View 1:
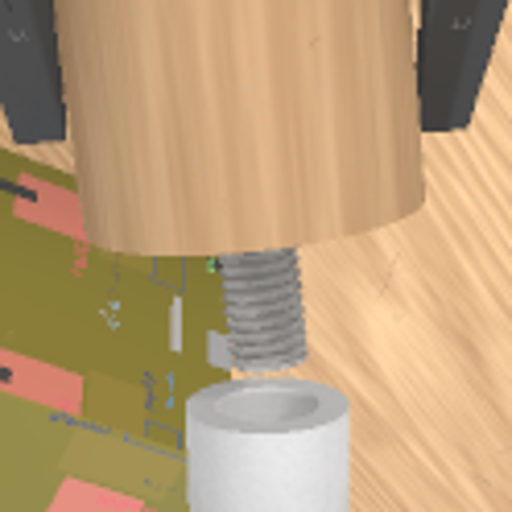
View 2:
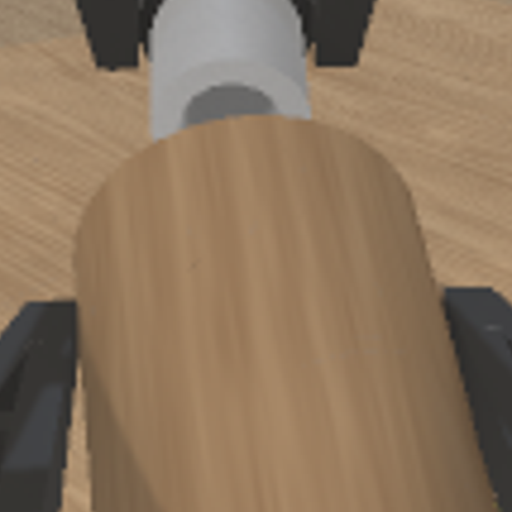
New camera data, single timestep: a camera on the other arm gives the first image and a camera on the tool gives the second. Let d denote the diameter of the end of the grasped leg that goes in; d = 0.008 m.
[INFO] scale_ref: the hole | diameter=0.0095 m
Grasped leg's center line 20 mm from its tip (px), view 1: [248, 157]
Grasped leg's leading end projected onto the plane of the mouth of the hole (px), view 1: [270, 405]
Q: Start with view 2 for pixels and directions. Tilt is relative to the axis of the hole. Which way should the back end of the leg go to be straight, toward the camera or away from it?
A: Toward the camera, by 2°.
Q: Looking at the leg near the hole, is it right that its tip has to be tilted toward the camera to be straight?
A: No
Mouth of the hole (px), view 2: [231, 124]
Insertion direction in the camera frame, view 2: [-0.07, -0.64, 0.77]
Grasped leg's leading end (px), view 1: [269, 361]
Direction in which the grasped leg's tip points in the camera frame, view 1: [0.10, 0.94, 0.34]
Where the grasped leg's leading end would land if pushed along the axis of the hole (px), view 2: [228, 122]
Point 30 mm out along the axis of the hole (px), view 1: [262, 98]
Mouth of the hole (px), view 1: [267, 404]
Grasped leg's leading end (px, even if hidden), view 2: [229, 150]
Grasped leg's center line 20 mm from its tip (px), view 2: [254, 290]
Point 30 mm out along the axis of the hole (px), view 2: [240, 329]
